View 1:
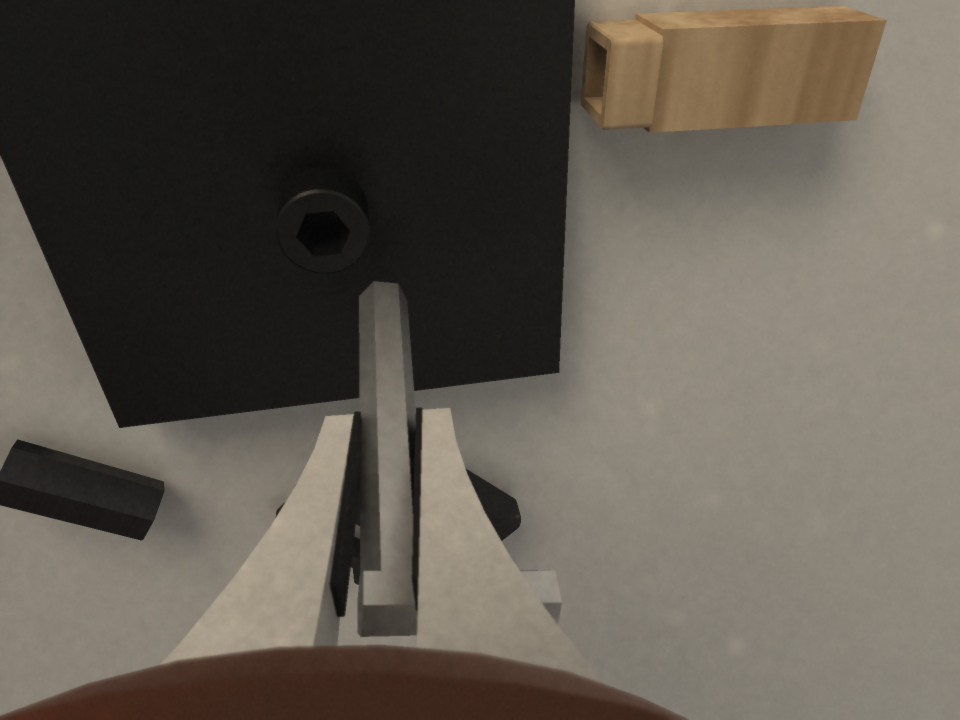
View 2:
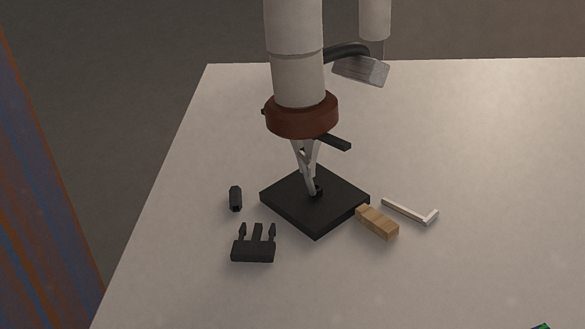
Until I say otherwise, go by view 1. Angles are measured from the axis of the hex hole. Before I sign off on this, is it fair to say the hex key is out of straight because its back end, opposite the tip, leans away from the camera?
Yes

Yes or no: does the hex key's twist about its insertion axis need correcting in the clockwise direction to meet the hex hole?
No

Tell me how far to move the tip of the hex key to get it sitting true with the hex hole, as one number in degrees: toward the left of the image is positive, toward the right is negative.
2°

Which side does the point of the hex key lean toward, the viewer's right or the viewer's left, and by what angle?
The viewer's right, 2°

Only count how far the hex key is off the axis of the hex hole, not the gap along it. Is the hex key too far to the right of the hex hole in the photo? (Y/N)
Y

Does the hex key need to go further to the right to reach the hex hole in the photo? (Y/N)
N

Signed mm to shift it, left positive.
9.0 mm

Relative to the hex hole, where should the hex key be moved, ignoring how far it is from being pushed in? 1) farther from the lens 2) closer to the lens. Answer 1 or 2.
2
